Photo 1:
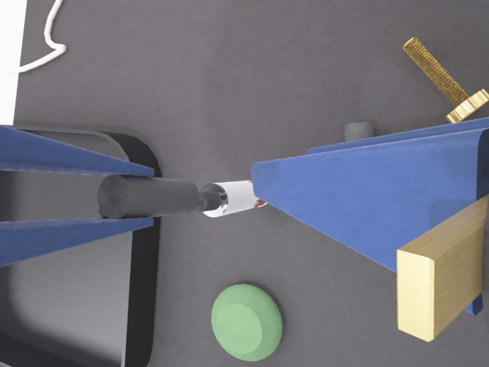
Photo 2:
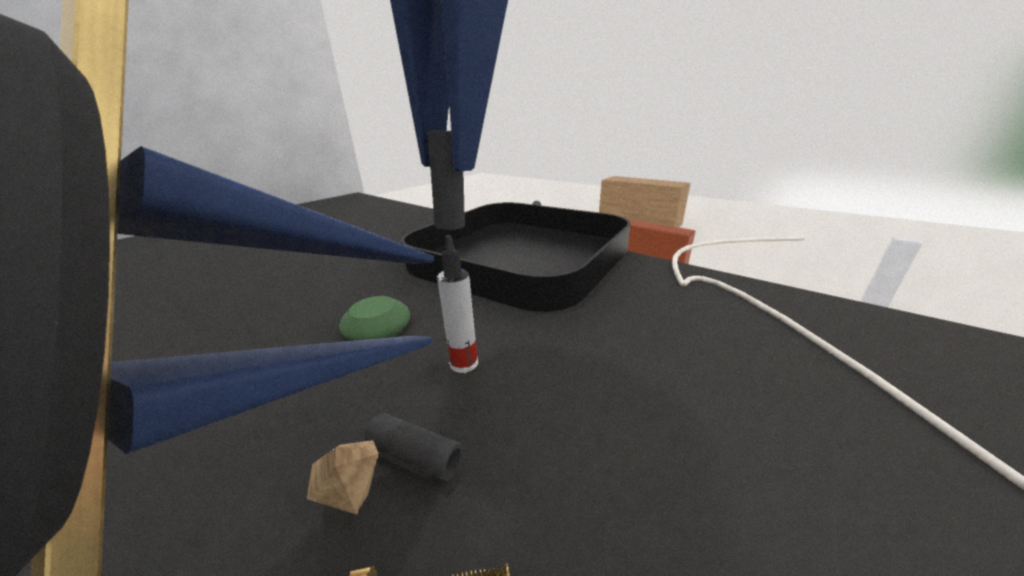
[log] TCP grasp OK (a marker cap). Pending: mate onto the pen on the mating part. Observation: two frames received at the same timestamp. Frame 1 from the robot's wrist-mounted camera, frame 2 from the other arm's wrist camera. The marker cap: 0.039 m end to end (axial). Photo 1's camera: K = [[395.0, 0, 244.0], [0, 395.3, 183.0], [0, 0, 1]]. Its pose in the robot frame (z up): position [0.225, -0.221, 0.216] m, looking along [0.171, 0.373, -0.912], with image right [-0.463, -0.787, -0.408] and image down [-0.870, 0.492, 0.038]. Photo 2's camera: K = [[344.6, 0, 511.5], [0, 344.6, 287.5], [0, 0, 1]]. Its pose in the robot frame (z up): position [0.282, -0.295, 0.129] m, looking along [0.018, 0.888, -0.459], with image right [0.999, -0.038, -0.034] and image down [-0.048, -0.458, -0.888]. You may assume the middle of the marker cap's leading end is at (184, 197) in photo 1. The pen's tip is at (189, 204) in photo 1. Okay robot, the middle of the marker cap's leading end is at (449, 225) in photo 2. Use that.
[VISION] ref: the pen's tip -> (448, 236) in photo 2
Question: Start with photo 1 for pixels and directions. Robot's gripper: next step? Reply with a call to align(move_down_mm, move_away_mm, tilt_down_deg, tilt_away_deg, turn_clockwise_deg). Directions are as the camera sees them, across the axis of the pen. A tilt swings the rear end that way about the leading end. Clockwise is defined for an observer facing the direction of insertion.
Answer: align(3.0, 2.6, 4, 0, 0)
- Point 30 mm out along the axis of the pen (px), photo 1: (142, 211)
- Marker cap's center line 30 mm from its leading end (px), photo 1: (133, 196)
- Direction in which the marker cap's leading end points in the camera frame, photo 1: [0.42, 0.04, 0.91]
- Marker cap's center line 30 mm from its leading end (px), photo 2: (446, 155)
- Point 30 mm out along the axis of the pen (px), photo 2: (440, 169)
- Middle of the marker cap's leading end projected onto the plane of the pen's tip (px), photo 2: (451, 238)
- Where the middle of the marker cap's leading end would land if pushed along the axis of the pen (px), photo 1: (193, 196)
